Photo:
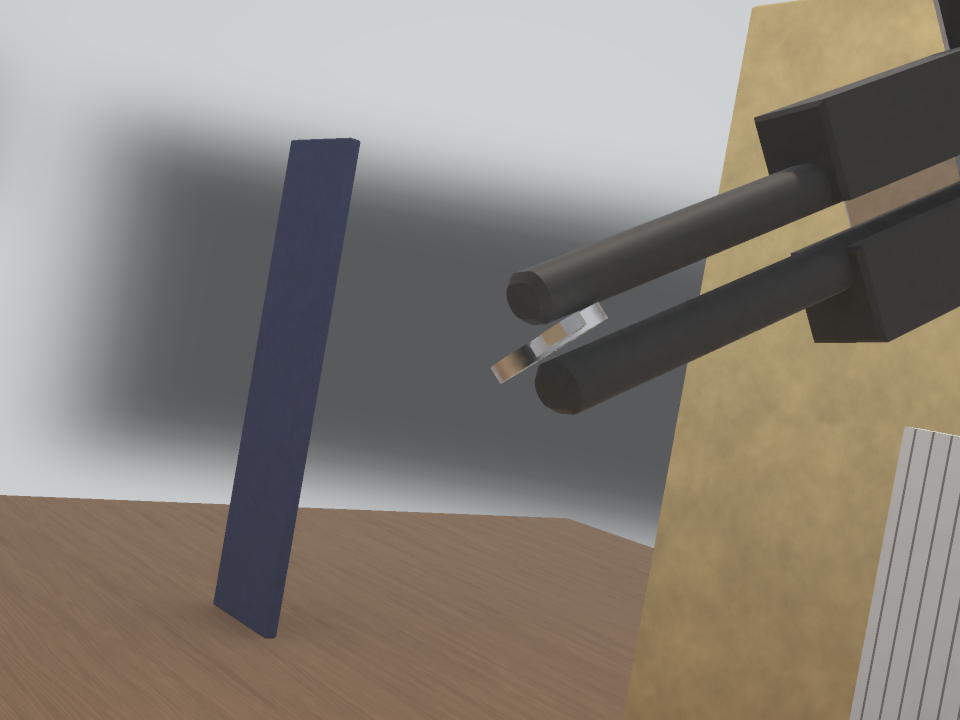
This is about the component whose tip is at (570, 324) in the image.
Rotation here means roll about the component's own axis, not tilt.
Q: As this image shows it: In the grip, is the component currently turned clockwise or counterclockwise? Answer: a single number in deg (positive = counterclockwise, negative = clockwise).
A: 13
